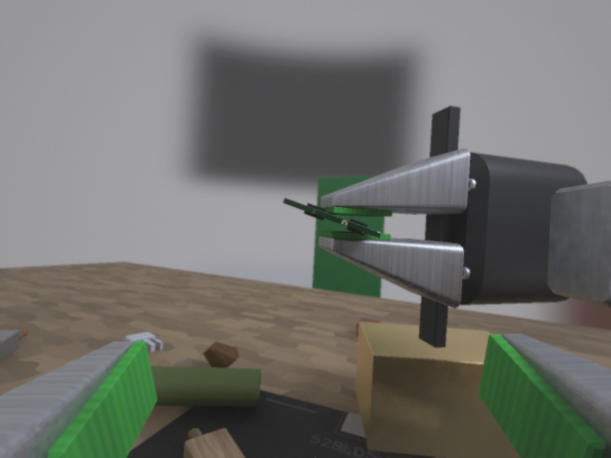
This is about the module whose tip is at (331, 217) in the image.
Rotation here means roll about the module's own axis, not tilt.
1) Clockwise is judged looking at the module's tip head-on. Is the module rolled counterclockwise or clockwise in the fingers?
clockwise
